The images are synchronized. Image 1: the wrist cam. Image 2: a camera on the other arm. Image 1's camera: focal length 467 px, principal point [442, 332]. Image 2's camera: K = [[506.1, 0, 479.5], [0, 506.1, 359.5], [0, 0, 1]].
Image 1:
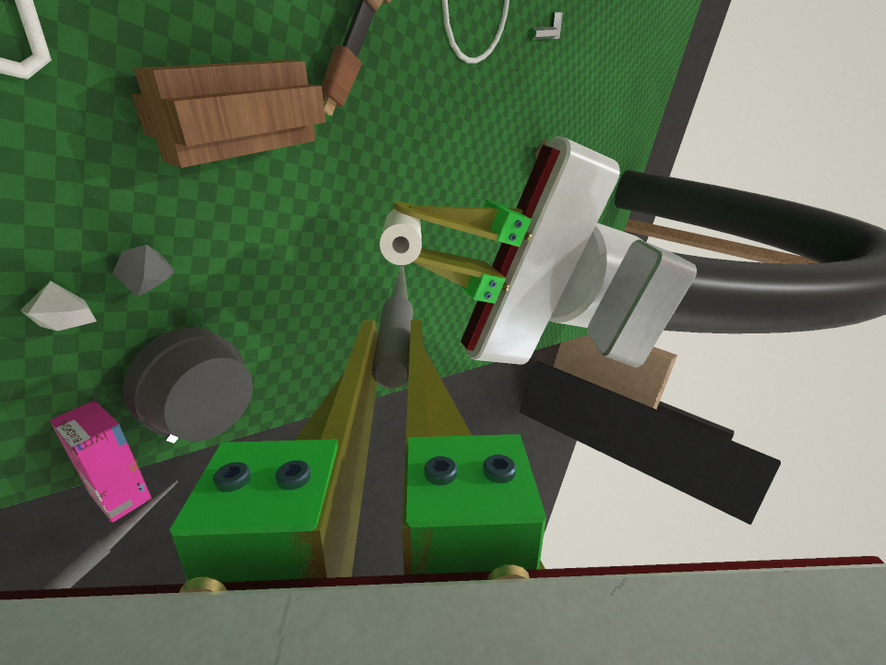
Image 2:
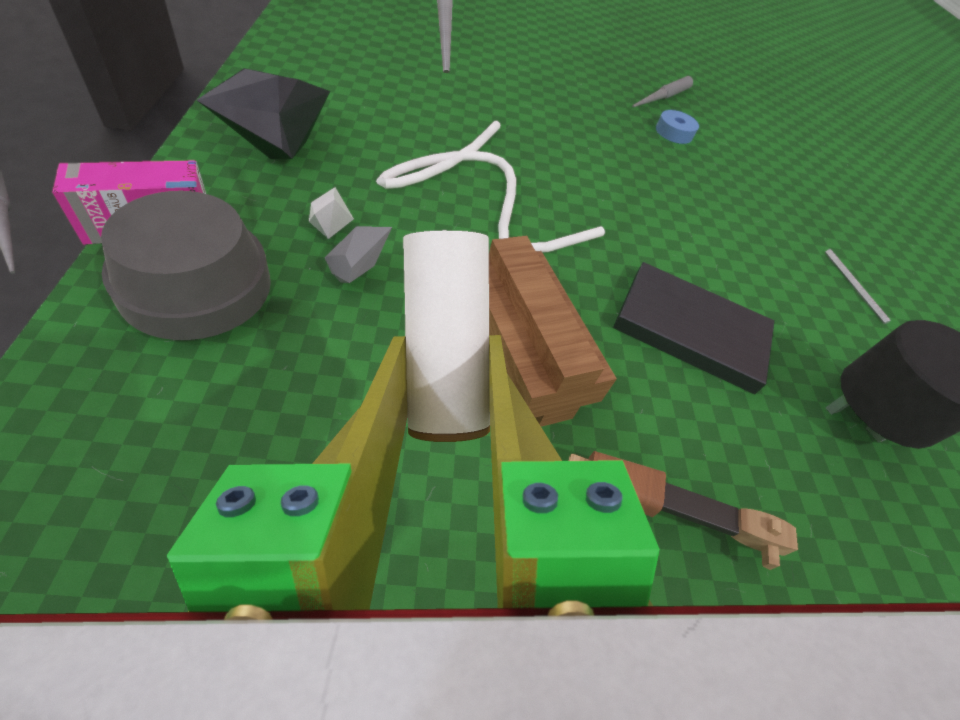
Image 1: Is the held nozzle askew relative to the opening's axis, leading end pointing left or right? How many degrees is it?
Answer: 0°

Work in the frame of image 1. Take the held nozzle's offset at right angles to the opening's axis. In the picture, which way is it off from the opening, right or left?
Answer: right

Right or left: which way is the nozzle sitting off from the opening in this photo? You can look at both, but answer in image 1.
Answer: right

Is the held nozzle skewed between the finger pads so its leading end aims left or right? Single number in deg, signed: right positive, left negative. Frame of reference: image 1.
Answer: 0
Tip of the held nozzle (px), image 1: [402, 267]
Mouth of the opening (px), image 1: [400, 244]
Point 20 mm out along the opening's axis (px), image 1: [399, 256]
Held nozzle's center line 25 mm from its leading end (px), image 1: [400, 288]
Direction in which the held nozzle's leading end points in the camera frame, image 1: [-0.05, -0.43, 0.90]
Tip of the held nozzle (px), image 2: [446, 71]
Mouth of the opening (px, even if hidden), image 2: [446, 238]
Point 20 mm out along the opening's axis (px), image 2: [444, 152]
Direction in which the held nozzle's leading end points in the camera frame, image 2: [0.02, 1.00, 0.08]
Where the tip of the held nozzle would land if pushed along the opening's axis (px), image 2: [448, 237]
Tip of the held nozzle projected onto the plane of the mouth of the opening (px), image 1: [403, 244]
